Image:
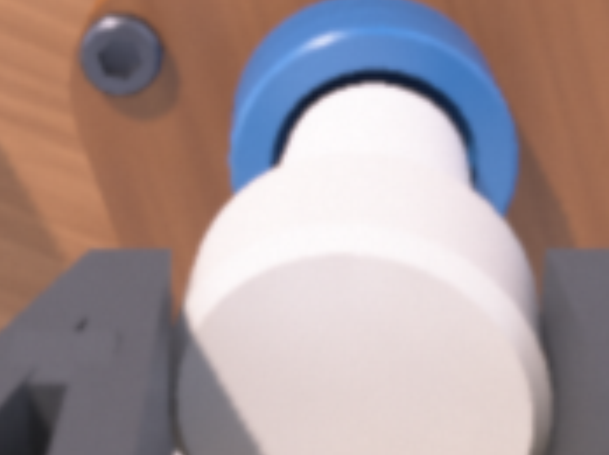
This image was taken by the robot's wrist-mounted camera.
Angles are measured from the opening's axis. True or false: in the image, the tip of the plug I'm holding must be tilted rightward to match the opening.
False
